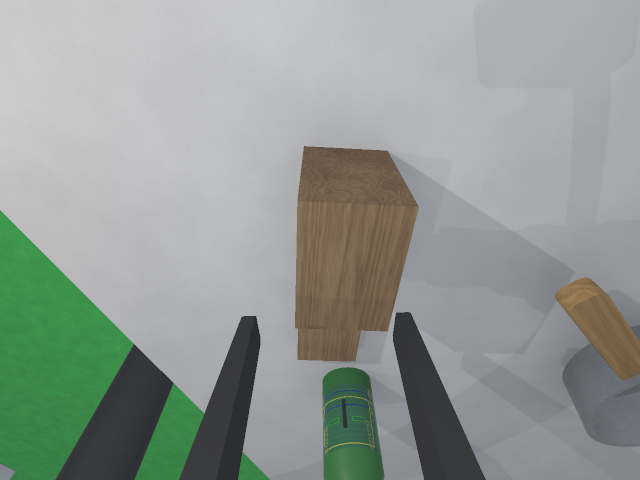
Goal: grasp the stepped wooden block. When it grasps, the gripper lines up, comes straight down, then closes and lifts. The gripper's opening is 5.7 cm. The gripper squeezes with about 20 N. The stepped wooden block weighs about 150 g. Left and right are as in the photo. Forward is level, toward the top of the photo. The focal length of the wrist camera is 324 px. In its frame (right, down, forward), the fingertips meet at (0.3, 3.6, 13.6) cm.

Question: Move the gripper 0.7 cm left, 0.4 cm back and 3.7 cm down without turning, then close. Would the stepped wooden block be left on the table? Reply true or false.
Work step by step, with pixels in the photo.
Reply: Open fingertips: (256, 278) and (365, 275)
Their height above the table: 4.1 cm
Way in: a finger hits the stepped wooden block at (372, 298).
Answer: true

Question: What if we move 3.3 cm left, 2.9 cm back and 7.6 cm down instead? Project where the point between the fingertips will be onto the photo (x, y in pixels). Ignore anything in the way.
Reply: (273, 267)

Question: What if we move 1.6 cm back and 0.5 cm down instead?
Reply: (325, 342)

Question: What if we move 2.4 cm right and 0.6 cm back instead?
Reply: (382, 335)

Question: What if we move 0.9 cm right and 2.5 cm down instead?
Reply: (344, 285)
